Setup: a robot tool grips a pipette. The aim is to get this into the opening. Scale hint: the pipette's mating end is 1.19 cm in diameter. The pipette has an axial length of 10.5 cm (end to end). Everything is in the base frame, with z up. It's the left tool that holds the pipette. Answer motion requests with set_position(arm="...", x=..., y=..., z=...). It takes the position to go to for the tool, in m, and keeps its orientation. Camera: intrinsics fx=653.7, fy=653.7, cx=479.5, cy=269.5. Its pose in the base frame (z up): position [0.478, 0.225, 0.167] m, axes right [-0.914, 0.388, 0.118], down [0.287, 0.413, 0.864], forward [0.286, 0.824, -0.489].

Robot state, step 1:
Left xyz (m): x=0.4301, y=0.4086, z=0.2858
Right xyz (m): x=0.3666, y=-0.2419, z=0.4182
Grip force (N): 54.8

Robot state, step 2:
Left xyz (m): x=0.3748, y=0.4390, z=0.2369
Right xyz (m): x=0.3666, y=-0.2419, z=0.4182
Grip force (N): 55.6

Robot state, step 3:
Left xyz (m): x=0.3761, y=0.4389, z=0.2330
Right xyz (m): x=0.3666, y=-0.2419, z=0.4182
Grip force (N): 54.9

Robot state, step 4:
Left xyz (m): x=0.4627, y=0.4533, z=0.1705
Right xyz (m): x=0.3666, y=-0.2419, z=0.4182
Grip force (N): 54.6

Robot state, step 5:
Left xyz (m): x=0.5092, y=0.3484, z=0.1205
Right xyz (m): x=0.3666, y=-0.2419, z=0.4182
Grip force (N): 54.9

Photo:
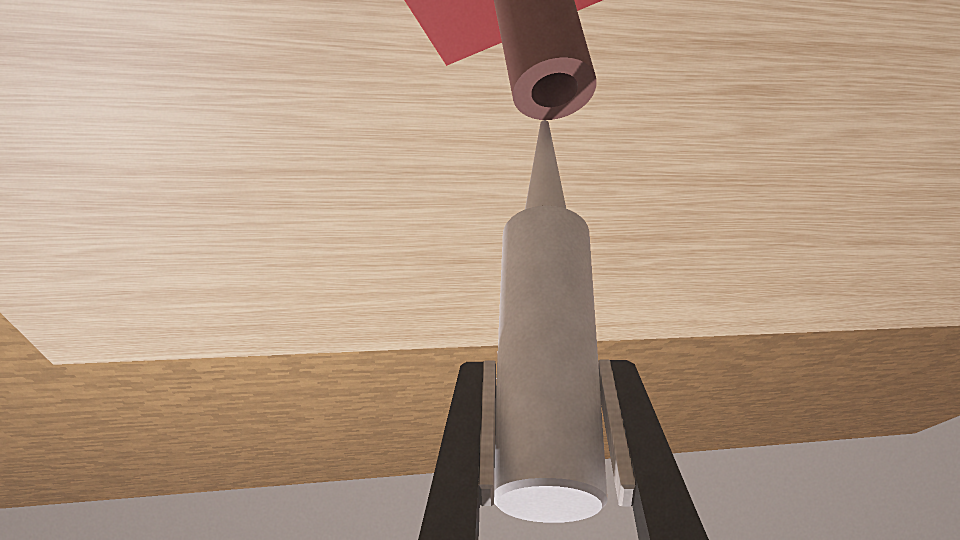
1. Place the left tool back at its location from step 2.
set_position(arm="left", x=0.3748, y=0.4390, z=0.2369)

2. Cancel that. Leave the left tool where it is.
set_position(arm="left", x=0.5092, y=0.3484, z=0.1205)

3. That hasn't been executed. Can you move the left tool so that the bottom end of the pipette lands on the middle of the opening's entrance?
set_position(arm="left", x=0.5030, y=0.3382, z=0.1201)
